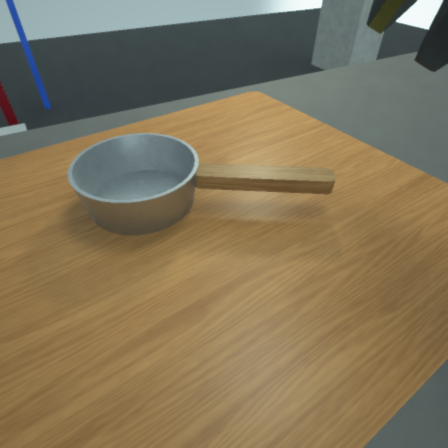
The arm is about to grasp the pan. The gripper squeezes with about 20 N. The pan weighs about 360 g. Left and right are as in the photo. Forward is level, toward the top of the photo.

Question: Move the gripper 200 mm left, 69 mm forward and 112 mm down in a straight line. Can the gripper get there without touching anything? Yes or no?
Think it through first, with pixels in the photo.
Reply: Path of the gripper's tip: (394, 45) to (139, 144)
Height above the table: 147 mm to 35 mm
Nothing is in the way.
Answer: Yes
